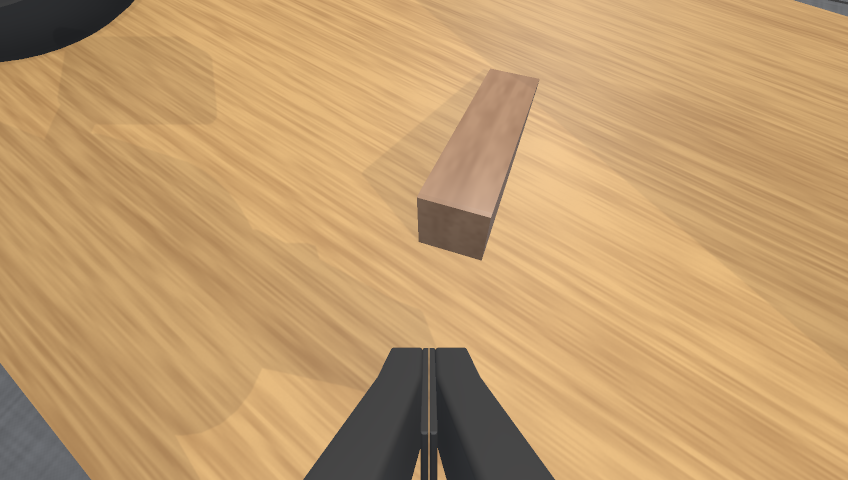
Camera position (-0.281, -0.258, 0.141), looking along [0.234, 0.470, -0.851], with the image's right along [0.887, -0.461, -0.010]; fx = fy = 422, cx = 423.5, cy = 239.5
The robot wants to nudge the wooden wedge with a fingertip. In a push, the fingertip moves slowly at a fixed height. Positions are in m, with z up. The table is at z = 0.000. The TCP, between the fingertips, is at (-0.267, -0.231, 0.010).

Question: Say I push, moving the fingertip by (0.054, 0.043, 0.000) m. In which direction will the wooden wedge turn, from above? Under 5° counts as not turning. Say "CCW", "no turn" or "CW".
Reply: CCW

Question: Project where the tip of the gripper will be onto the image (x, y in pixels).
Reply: (500, 208)

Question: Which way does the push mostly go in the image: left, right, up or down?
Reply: up

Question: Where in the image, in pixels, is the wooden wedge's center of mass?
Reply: (479, 161)

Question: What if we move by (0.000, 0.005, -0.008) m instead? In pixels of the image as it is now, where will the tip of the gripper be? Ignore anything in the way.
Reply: (422, 372)

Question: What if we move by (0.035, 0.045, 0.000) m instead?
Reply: (455, 225)

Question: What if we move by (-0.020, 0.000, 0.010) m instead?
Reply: (365, 404)
